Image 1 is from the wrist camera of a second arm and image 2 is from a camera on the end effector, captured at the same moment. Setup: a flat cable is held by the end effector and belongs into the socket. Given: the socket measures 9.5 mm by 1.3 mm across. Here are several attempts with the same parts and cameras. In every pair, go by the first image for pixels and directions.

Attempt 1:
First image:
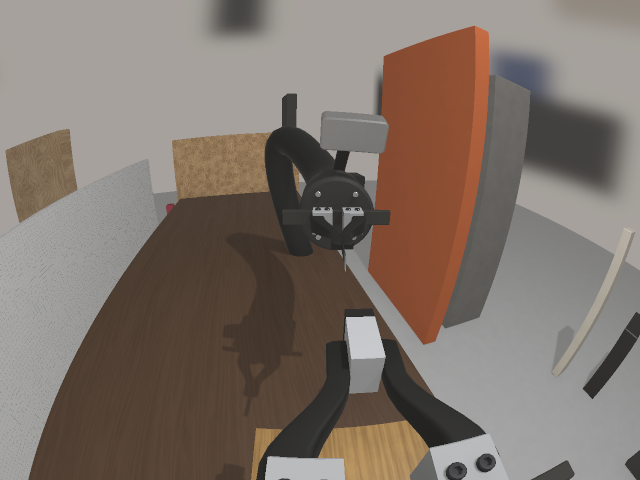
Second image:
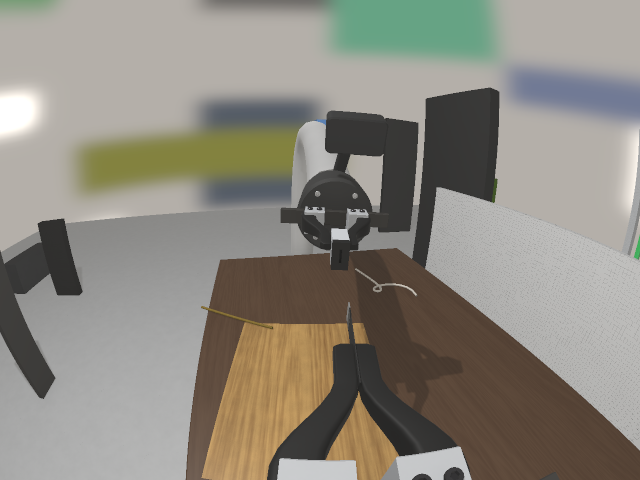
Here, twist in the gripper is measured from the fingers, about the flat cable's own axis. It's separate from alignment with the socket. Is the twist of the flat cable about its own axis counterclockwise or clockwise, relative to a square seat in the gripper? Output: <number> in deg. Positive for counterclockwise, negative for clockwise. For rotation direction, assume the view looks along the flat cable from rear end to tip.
0
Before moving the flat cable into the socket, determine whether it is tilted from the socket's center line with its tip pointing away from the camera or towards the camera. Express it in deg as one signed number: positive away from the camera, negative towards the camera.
0
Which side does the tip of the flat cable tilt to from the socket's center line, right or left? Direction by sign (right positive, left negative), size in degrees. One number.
0
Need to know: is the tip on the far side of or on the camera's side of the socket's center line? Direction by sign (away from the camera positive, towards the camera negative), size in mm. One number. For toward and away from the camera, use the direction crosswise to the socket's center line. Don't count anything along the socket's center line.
0.0
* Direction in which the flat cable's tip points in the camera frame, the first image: [0.00, 0.37, -0.93]

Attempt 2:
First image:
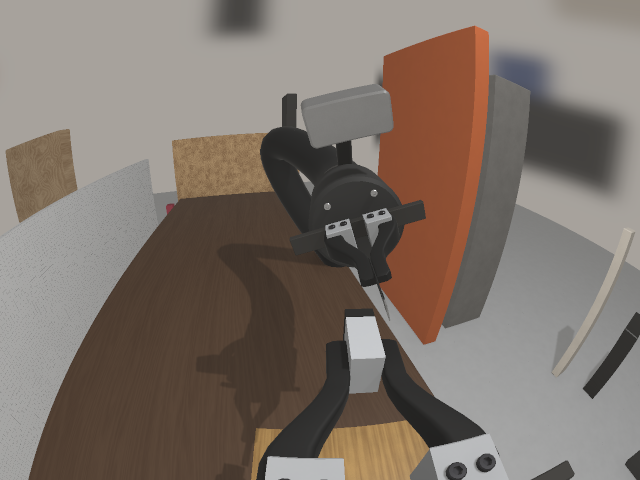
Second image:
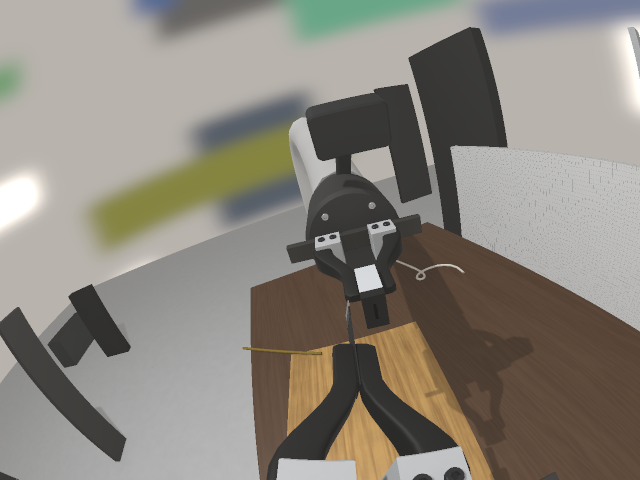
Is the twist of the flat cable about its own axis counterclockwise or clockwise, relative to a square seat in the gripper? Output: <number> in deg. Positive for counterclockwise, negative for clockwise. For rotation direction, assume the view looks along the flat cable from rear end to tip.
0
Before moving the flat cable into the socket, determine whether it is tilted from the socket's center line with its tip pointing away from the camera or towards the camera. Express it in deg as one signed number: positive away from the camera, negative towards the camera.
0
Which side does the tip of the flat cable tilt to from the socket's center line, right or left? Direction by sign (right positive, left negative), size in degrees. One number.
0
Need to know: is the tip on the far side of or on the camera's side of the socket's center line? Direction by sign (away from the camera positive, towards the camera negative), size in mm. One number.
-2.7
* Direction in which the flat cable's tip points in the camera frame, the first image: [0.00, 0.37, -0.93]

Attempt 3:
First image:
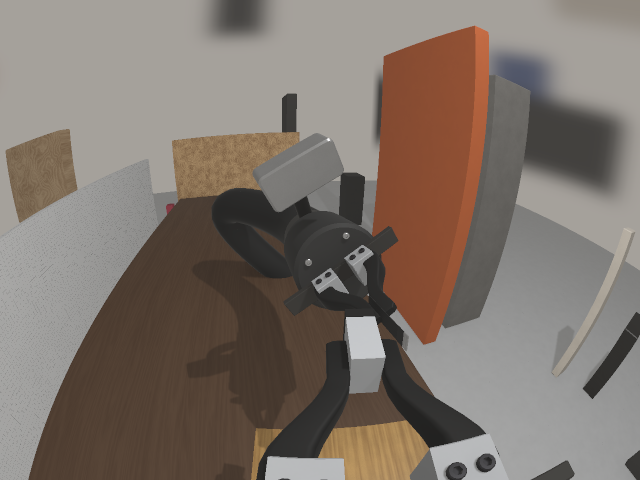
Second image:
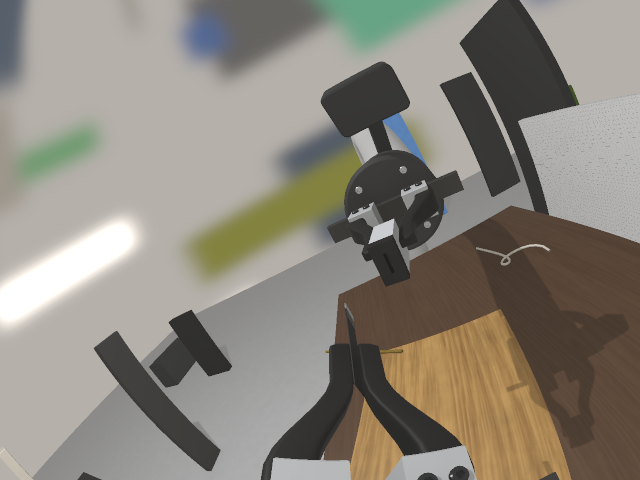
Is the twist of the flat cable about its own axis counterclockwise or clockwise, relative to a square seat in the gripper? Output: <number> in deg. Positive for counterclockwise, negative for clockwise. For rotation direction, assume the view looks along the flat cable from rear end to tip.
+30
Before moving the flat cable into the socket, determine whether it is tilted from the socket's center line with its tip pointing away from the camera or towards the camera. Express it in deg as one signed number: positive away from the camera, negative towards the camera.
-2
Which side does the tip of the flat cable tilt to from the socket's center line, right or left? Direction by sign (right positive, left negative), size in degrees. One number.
+16
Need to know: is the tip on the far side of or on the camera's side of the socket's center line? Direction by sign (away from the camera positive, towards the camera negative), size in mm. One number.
+21.5
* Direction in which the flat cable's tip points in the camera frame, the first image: [0.25, 0.25, -0.93]
